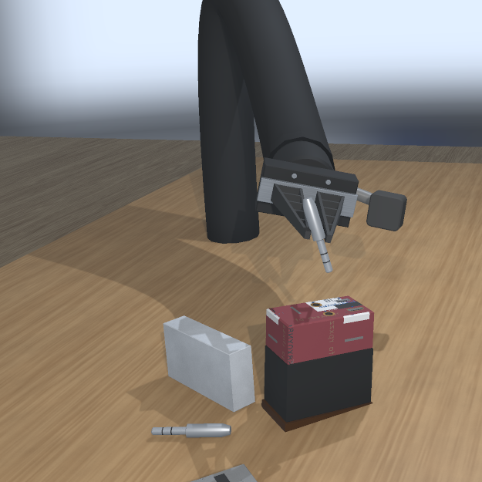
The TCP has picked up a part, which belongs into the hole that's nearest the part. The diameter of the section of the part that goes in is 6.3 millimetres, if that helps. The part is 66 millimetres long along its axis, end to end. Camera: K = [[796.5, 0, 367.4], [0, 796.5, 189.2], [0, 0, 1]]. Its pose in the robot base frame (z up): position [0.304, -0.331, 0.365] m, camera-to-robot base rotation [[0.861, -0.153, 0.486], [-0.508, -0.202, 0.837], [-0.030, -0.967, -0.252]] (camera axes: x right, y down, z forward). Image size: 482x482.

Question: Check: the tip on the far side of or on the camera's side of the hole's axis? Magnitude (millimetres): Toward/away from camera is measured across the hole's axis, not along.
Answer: Can't tell exactly from this view: probably between 2.0 mm to the camera's side and 9.0 mm to the far side. I'd look again from closer, or from another side.
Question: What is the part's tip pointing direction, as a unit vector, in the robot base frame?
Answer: [0.17, -0.20, -0.96]
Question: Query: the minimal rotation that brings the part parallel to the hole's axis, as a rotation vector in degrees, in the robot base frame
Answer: [12, 14, -1]
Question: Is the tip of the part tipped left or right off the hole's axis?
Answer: Right
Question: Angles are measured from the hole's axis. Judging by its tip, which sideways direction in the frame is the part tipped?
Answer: Right
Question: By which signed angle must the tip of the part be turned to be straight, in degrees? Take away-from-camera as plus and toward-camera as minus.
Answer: +3.7°
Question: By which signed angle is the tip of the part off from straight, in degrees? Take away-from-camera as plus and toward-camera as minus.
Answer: -3.7°
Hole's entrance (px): (328, 313)
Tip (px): (329, 271)
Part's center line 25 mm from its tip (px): (321, 244)
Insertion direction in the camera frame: [-0.04, 0.98, 0.21]
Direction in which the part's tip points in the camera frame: [0.28, 0.95, 0.15]
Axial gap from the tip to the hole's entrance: 36.9 mm
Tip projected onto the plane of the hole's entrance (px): (328, 312)
